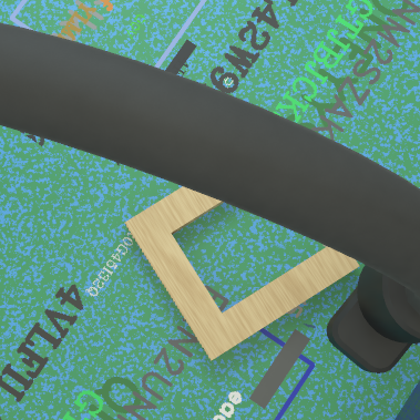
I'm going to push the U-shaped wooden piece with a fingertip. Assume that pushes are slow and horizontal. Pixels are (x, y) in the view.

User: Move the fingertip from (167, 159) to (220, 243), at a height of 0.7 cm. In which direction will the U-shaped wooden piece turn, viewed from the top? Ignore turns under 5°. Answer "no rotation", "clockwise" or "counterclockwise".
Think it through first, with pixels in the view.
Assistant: In the view, it goes mostly down.
The center of mass is at (228, 253).
The push's line passes through the center of mass.
Pushing down, through the center of mass, slides it with almost no turn.
Answer: no rotation
